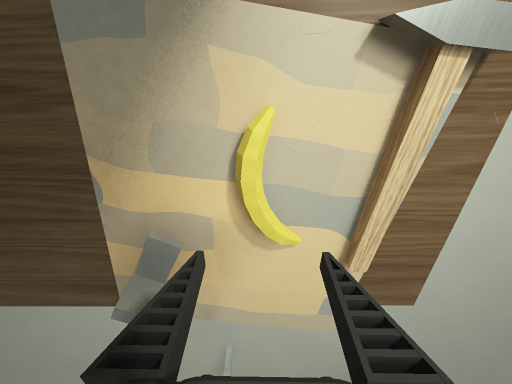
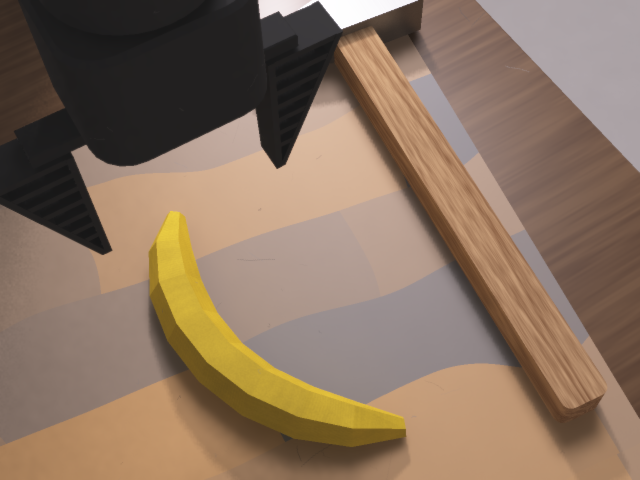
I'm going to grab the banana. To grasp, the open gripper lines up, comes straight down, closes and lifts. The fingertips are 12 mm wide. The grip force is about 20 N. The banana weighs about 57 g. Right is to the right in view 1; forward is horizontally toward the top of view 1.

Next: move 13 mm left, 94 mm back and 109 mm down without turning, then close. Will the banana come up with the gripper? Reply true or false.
false

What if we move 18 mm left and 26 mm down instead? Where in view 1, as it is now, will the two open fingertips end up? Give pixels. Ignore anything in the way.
(186, 230) and (285, 231)

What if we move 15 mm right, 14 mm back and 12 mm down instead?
(233, 260) and (336, 261)

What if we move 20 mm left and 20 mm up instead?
(157, 286) and (290, 288)

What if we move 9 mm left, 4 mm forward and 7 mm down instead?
(191, 244) and (304, 245)
